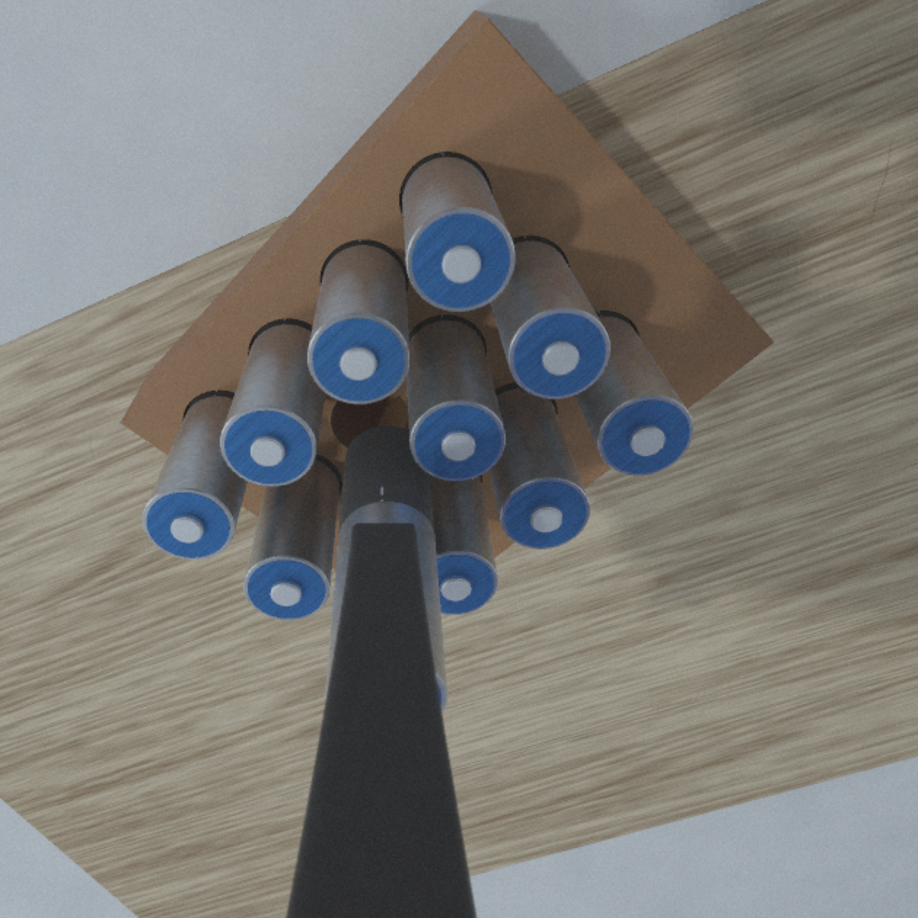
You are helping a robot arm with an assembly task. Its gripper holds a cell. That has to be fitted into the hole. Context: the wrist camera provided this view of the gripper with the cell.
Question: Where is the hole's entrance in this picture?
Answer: (371, 421)

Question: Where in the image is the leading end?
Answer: (386, 459)

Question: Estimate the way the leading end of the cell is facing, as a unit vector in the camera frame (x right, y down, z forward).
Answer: [-0.03, -0.50, 0.87]

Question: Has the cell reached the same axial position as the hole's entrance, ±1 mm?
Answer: No

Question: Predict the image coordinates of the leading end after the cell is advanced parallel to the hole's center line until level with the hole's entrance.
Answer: (386, 413)

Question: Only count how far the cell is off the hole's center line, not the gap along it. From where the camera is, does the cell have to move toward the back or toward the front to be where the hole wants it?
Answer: back

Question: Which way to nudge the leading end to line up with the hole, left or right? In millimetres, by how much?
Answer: 3 mm left
